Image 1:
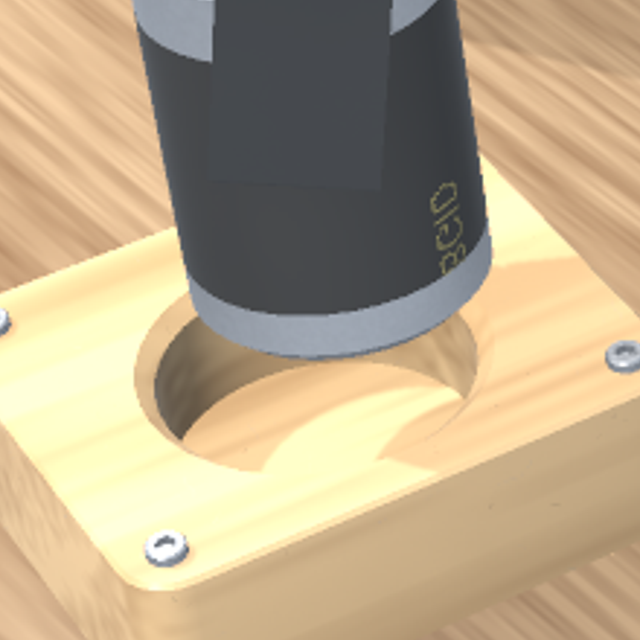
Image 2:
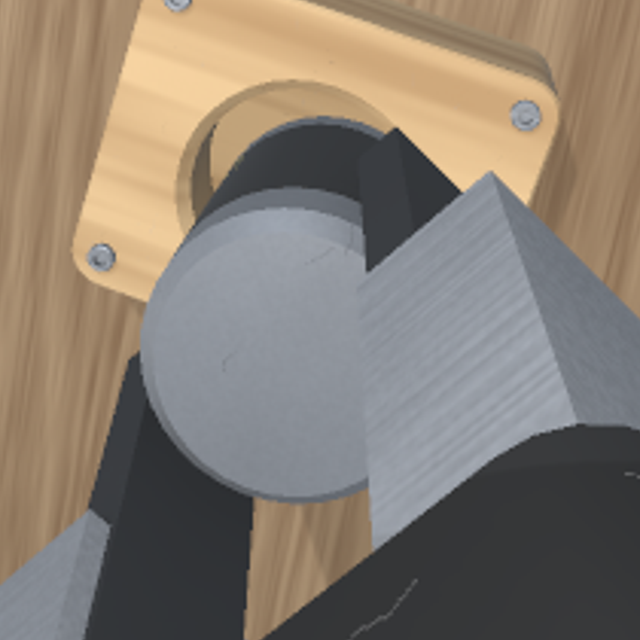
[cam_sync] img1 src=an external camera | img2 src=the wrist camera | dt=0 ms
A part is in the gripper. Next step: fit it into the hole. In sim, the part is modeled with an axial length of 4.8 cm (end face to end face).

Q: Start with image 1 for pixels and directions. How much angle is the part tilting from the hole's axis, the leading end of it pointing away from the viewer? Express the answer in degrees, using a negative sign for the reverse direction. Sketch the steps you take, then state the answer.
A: Leading end at [344, 283]
10 mm back along its center line: [331, 208]
If it were straight, that would be at [334, 212]
The difference has a component of 4.7 px away from the viewer
At about 5.5 px/mm, that's 4.7 / 5.5 = 0.9 mm
Its back end leans asin(0.9 / 10) = 5° that way, so its leading end points toward the viewer
So: -5
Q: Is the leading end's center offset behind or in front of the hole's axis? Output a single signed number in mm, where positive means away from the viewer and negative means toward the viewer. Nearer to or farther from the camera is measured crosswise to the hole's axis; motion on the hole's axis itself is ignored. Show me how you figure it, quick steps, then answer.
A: Image 1: leading end at [344, 283], hole at [314, 357]
Image 2: leading end at [328, 222], hole at [298, 202]
Let g be the gap along the axis, d the offset away from image 1's camera, and s the offset to the right in image 1
s ≈ 4.3 mm
In image 1 it looks 7.6 mm out along the axis: 0.78 g + 0.63 d = 7.6
In image 2 it looks 1.2 mm out along the axis: 0.4 g - 0.86 d + 0.31 s = 1.2
Solving: g = 7.0 mm, d = 3.4 mm
So: 3.4
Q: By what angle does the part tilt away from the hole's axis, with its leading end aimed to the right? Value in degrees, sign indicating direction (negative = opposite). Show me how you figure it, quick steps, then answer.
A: Leading end at [344, 283]
10 mm back along its center line: [331, 208]
If it were straight, that would be at [334, 212]
The difference has a component of 2.8 px to the left
At about 9.23 px/mm, that's 2.8 / 9.23 = 0.3 mm
Its back end leans asin(0.3 / 10) = 2° that way, so its leading end points to the right
So: 2
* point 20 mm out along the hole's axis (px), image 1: [294, 215]
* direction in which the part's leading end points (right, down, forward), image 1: [0.05, 0.83, 0.56]
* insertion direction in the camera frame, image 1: [0.01, 0.78, 0.62]
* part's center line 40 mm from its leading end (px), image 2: [296, 333]
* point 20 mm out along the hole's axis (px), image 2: [277, 256]
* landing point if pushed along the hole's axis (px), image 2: [333, 204]
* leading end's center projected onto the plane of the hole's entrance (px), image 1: [351, 332]
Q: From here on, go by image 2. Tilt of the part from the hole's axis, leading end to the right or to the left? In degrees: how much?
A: 0°
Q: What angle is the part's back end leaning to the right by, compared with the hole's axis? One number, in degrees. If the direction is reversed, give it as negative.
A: 0
